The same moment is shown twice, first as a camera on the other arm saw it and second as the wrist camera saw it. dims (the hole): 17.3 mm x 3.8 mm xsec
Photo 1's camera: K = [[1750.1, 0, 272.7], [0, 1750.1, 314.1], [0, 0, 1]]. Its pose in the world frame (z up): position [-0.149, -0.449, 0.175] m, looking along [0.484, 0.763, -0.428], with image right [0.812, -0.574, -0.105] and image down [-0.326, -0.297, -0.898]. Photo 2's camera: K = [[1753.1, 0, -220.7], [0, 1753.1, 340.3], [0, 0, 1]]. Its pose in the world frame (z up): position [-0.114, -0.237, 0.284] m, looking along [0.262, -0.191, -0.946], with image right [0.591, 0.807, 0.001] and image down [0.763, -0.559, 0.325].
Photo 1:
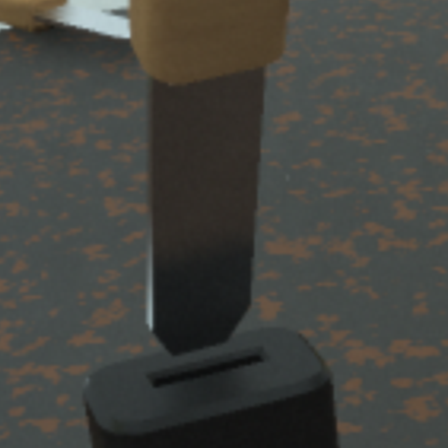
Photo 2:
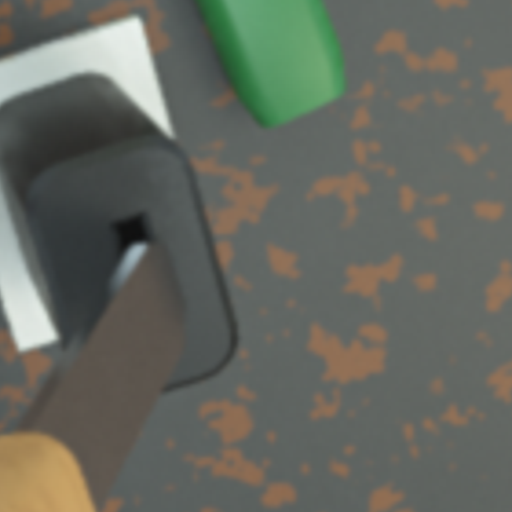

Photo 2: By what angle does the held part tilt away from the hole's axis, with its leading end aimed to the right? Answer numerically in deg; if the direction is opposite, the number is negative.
25
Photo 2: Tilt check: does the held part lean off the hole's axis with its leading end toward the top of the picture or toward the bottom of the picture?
up
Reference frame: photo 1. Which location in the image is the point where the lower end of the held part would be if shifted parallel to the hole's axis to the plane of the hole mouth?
[199, 358]
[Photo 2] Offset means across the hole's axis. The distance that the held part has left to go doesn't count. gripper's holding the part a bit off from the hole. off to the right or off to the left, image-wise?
to the right
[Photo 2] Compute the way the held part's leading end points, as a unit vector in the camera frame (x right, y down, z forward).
[0.41, -0.44, 0.80]
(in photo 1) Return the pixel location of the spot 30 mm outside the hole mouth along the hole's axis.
[183, 187]
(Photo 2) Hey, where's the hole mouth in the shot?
[146, 280]
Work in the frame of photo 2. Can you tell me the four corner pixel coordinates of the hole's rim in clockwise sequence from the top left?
[116, 227], [143, 218], [176, 332], [150, 340]
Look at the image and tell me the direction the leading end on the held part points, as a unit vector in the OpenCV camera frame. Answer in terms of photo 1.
[-0.05, 0.64, 0.77]
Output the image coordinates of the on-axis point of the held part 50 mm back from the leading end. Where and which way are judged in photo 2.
[68, 453]
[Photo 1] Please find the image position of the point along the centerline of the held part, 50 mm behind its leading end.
[205, 114]
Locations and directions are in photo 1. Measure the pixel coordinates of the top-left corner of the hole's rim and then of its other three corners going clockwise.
[151, 374], [257, 349], [264, 358], [157, 384]
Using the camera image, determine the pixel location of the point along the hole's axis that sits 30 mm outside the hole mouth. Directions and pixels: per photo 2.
[196, 352]
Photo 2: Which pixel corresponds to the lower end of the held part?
[172, 274]
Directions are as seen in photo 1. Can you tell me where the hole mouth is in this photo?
[208, 366]
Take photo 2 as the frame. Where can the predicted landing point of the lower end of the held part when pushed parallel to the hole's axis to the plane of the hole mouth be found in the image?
[169, 269]
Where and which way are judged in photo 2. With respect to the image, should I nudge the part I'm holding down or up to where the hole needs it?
down
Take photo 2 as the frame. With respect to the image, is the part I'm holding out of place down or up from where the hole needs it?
up
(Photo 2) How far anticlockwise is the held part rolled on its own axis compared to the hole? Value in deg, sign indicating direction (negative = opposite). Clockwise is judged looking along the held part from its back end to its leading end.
2
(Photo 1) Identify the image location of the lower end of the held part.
[198, 347]
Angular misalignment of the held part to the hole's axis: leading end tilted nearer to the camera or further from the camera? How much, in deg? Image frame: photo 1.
further, 26°
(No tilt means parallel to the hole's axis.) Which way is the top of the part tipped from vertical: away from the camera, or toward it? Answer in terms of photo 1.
toward
